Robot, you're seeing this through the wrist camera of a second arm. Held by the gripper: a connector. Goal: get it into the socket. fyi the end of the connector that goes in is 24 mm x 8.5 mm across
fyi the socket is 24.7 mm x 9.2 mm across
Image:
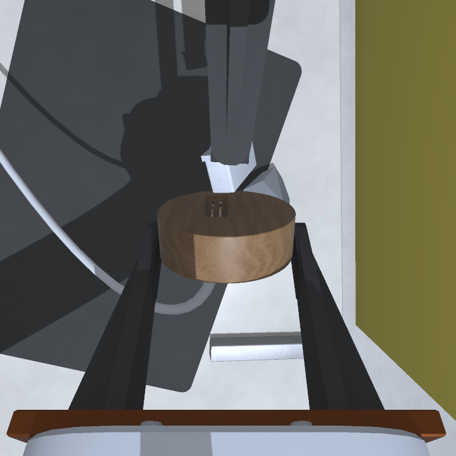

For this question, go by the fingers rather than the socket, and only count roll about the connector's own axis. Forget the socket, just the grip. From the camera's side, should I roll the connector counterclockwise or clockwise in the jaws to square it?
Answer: counterclockwise
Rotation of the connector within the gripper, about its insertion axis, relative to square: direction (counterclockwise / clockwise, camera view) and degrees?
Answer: clockwise, 25°
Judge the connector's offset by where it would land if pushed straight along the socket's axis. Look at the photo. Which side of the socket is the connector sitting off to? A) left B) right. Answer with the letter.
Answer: B
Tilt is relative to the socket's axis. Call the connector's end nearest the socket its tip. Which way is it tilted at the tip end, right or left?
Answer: right
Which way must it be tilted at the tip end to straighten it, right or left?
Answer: left
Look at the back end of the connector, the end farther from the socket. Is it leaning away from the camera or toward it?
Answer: Toward it
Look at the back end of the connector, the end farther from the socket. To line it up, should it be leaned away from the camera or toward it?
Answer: Away
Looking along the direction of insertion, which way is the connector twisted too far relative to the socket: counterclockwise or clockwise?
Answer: clockwise
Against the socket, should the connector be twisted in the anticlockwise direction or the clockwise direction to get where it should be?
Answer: anticlockwise
